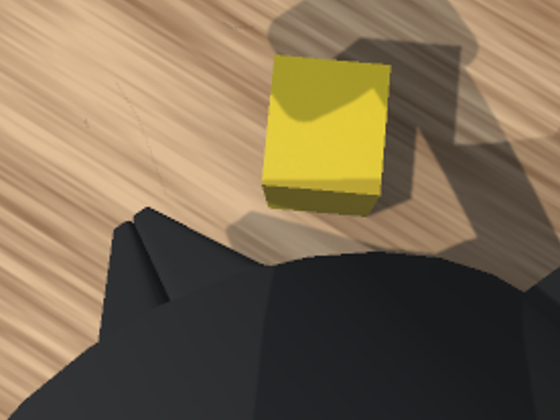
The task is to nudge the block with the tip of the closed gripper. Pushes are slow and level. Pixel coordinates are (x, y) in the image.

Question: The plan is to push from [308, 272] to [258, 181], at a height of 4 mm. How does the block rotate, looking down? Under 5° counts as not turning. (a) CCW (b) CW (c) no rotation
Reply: b
